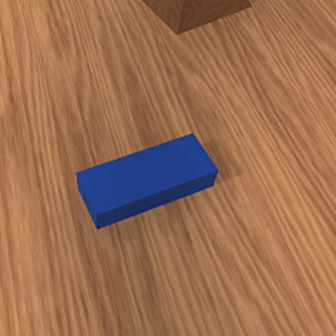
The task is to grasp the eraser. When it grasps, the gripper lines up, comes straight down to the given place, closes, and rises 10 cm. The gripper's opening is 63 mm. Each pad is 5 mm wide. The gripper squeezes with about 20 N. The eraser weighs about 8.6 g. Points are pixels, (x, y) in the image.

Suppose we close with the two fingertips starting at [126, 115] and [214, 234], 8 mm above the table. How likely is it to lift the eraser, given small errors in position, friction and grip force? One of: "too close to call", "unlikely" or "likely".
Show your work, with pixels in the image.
Way in: clear.
The fingers overlap it by 3 mm from their tips.
Width at the pads: 20 mm
Once gripped, the pads press on it about 5° from head-on.
Weight: about 8.6 g
Center of mass: [146, 179], 8 mm horizontally from the middle of where it's gripped
The pads can hold that.
Answer: likely
